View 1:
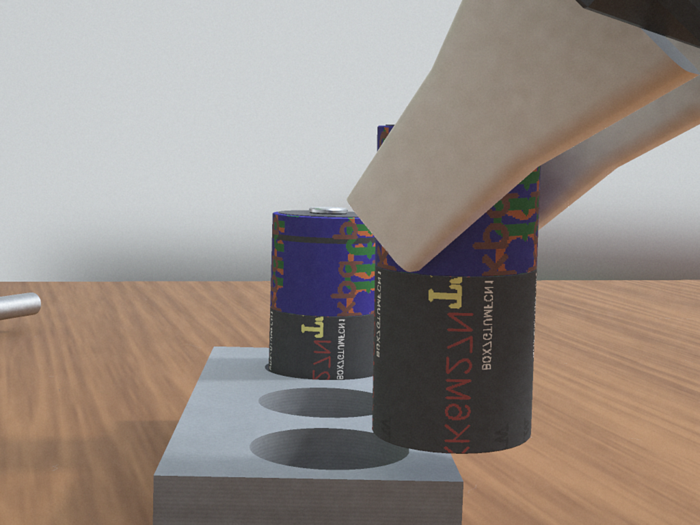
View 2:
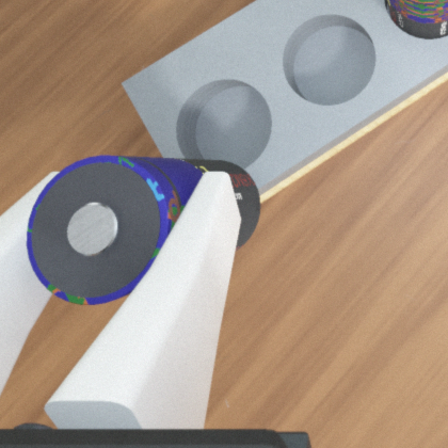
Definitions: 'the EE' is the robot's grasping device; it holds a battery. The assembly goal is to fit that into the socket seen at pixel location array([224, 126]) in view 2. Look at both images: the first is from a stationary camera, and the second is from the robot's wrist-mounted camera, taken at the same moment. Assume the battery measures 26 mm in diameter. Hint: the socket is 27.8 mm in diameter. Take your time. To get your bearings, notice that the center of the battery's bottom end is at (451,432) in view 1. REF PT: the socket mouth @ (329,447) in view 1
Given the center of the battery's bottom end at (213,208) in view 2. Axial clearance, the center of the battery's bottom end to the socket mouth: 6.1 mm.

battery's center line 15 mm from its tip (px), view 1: (453,342)
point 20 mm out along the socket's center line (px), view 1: (333,334)
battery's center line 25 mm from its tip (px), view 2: (166,216)
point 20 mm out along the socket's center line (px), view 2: (194,120)
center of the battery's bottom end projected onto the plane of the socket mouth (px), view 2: (222,207)
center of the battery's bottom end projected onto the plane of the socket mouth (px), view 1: (449,468)

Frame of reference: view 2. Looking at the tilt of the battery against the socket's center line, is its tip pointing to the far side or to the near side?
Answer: near side

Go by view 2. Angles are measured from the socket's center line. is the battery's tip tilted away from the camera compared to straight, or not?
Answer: no

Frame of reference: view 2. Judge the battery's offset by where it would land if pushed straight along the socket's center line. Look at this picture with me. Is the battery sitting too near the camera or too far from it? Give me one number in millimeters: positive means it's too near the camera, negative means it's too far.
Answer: +1.5 mm

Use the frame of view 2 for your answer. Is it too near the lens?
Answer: Yes
